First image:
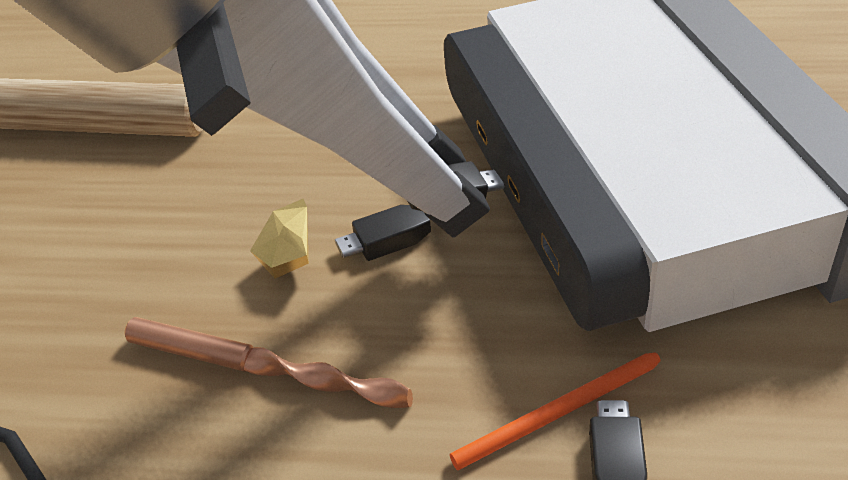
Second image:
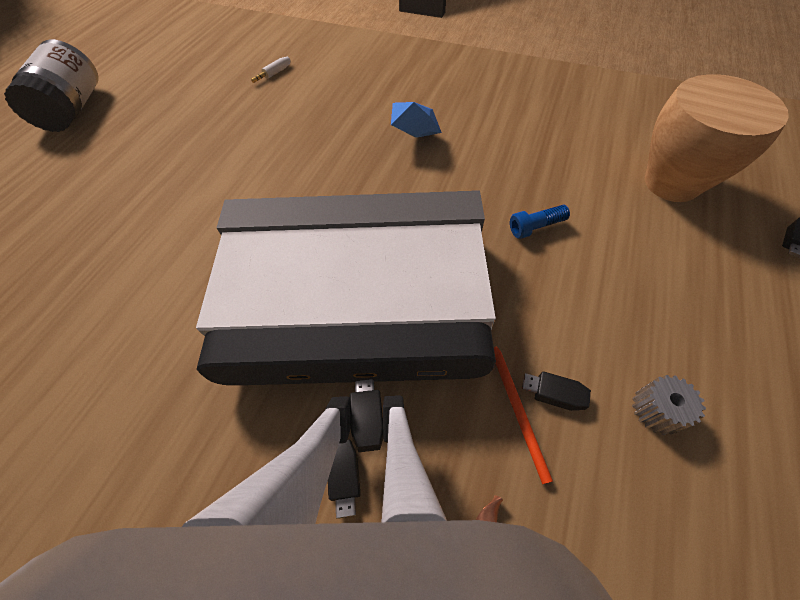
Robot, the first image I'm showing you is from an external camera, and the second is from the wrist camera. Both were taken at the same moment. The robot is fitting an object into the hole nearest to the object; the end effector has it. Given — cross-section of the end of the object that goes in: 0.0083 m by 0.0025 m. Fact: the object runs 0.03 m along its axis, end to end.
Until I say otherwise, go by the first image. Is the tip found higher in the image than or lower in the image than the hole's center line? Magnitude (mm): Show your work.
Tip at (499, 179), hole at (513, 188)
Gap along the axis ≈ 4.8 mm
Pushed straight in, it lands at (514, 175)
Its miss has a component of 12.7 px up in the image
Scale that way ≈ 3.26 px/mm
Offset = 12.7 / 3.26 = 3.9 mm
So: Higher, 3.9 mm

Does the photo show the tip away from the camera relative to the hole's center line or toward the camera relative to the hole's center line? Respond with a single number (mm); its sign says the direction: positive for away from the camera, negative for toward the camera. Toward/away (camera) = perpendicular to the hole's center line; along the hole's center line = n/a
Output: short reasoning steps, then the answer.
The first image: tip at (499, 179), hole at (513, 188)
The second image: tip at (364, 381), hole at (364, 375)
Let g be the gap along the axis, d the offset away from the first image's camera, and s the offset downward in the first image
s ≈ -3.9 mm
In the first image it looks 3.6 mm out along the axis: 0.97 g + 0.25 d = 3.6
In the second image it looks -0.2 mm across the axis (right is positive): -0.66 d + 0.75 s = -0.2
Solving: g = 4.8 mm, d = -4.1 mm
So: -4.1

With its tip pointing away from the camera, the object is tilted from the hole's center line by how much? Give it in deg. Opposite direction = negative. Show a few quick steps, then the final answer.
If it were straight, the object would be seen about 76° from end-on
It's seen about 64° from end-on
Its back end leans 76 - 64 = 12° toward the camera, so its tip points away from the camera
So: 12

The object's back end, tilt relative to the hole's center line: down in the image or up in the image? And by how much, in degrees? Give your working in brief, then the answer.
Tip at (499, 179)
10 mm back along its center line: (469, 184)
If it were straight, that would be at (467, 187)
The difference has a component of 2.6 px up in the image
At about 3.33 px/mm, that's 2.6 / 3.33 = 0.8 mm
Its back end leans asin(0.8 / 10) = 5° that way, so its tip points down in the image
So: Up, 5 deg
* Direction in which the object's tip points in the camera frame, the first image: [0.92, -0.16, 0.36]
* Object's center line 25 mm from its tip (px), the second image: (368, 436)
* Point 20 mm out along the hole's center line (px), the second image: (363, 419)
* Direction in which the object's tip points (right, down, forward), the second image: [-0.12, -0.72, 0.68]
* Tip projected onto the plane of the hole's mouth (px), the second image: (364, 370)
